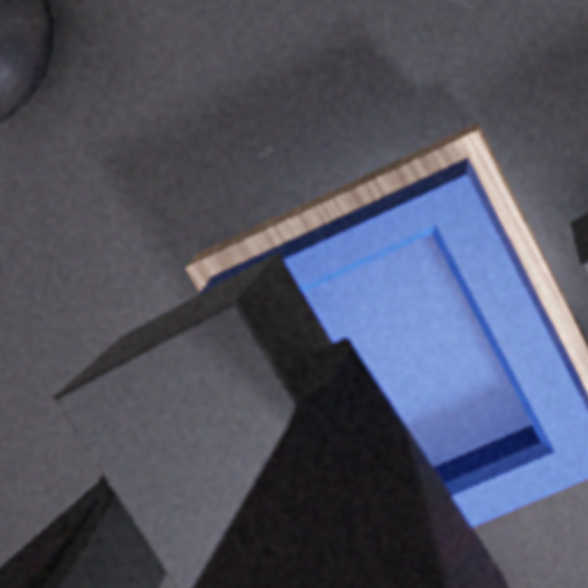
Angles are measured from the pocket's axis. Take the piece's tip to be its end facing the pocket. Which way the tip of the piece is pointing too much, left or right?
It points too much to the right.
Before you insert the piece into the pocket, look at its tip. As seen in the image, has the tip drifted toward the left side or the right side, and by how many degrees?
The right side, 4 degrees
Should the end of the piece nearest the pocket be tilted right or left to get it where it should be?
left
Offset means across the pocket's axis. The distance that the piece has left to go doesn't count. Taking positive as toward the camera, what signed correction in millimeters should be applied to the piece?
-5 mm
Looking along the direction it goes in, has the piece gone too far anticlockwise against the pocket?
Yes
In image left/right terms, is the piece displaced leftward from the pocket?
Yes
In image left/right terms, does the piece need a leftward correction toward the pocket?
No
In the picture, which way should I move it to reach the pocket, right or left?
right
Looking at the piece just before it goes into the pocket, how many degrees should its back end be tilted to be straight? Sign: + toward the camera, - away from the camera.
-4°
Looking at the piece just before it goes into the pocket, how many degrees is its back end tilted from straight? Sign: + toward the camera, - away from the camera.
+4°
